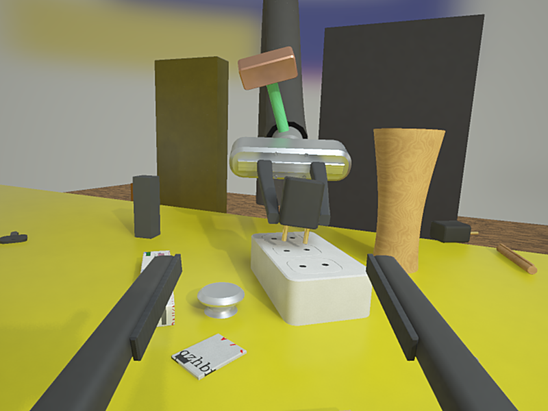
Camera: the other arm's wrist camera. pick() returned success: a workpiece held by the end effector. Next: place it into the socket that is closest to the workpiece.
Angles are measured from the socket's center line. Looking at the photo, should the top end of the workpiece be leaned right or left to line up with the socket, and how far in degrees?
Left, 6°

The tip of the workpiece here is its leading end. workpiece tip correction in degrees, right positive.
6

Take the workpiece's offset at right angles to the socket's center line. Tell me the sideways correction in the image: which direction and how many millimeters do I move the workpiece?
Right, 2 mm

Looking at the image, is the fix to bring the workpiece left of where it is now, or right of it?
The fix is to bring it right.

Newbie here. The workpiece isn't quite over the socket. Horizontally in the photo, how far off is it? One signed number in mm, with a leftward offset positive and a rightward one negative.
+2 mm
